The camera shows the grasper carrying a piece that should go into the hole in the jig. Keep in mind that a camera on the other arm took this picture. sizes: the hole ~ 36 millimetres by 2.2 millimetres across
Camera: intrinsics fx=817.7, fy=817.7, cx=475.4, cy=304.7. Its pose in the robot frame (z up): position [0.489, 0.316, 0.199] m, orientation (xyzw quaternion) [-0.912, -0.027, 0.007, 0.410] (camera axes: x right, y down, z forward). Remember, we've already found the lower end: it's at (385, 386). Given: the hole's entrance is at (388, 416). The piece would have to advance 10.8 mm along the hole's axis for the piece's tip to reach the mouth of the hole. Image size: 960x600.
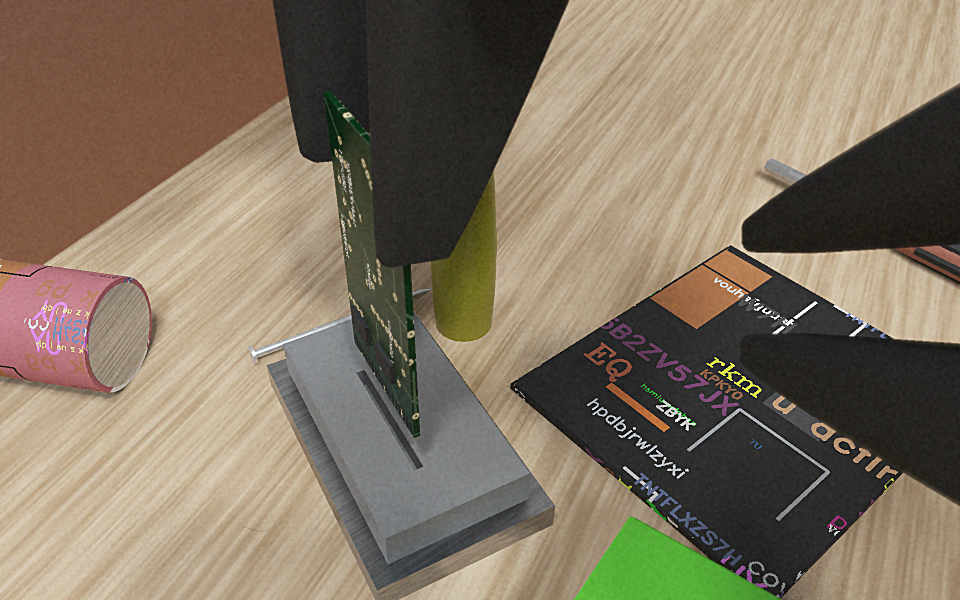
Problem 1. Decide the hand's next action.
It's lined up and straight, so slide it straight in.
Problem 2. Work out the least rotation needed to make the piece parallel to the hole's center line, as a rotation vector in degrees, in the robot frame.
[0, 0, 0]
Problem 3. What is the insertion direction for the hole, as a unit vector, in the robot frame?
[0.00, 0.00, -1.00]
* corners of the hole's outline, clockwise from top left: (356, 371), (364, 369), (423, 465), (415, 469)
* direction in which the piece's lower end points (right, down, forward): [-0.01, 0.75, 0.66]
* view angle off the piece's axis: 43 degrees
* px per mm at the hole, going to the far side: 3.0
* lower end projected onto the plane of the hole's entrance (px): (388, 416)
